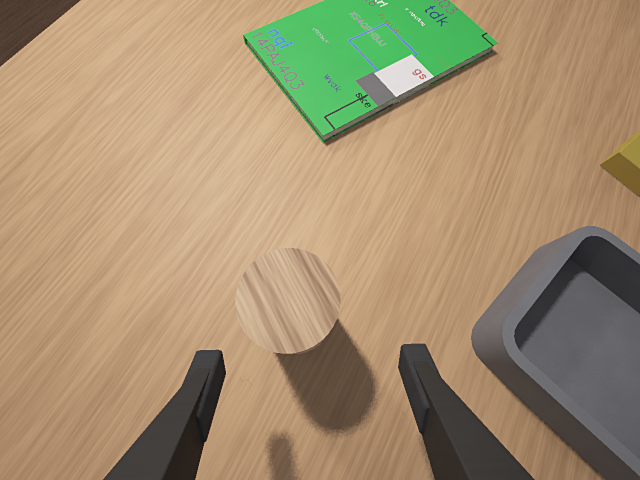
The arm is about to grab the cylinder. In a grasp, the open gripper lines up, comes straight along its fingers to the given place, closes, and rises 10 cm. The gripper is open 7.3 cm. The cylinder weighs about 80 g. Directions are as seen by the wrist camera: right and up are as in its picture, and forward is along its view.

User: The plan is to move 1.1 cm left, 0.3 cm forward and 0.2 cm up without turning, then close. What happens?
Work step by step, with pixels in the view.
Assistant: Open fingertips: (200, 354) and (372, 349)
Their height above the table: 7.5 cm
Way in: clear.
The fingers overlap it by 0.4 cm from their tips.
They meet a corner or a slope.
That's too steep for friction to hold.
Answer: It slips out as the fingers close.
